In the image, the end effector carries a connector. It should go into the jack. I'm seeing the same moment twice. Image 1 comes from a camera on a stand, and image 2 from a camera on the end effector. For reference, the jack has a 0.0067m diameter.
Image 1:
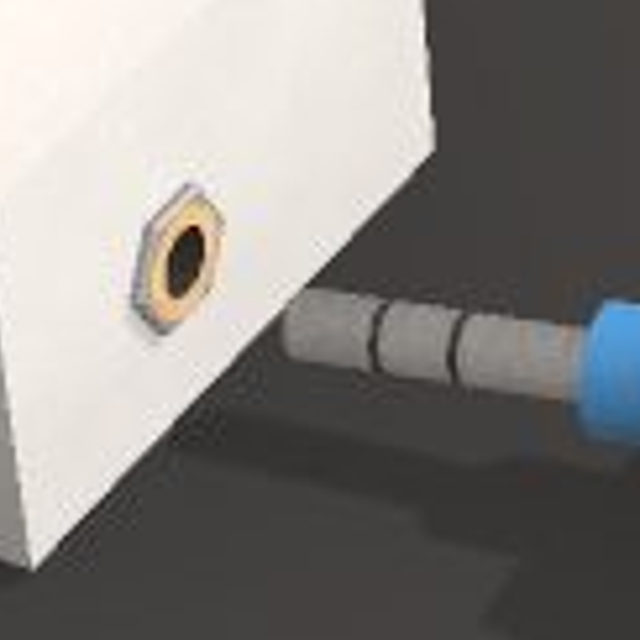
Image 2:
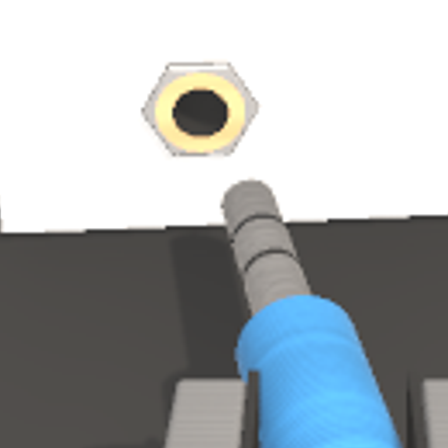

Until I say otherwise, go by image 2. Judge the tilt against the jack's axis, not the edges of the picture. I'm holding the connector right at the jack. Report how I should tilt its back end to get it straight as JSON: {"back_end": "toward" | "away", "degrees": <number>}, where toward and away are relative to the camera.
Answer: {"back_end": "away", "degrees": 4}
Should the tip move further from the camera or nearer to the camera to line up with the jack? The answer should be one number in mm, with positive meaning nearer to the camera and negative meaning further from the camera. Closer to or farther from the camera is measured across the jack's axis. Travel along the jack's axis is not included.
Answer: 7.6
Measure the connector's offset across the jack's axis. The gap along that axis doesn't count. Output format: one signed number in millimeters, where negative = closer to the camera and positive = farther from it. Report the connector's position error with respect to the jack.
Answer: 7.6
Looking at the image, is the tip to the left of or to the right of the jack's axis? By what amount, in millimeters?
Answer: 5.3 mm right
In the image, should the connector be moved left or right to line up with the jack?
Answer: Left
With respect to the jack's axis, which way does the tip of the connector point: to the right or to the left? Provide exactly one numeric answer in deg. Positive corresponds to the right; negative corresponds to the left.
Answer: -8
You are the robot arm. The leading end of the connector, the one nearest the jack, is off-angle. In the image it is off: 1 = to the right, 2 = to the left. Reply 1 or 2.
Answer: 2
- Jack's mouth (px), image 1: x=184, y=261
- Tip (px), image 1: x=290, y=321
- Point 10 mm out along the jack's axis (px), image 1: x=280, y=291
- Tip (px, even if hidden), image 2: x=247, y=199
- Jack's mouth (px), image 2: x=200, y=113
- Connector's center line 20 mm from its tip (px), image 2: x=277, y=292
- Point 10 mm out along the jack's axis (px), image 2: x=199, y=156
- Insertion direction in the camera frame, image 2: [-0.07, -0.46, 0.89]
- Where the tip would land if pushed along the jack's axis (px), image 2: x=245, y=167
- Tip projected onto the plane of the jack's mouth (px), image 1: x=223, y=300
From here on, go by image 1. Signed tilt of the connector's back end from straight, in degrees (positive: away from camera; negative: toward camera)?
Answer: +4°
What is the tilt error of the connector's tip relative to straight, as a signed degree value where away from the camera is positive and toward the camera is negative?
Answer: -4°
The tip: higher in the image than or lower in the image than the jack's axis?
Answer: Lower
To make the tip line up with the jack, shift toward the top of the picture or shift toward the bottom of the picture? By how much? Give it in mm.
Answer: 2.2 mm up
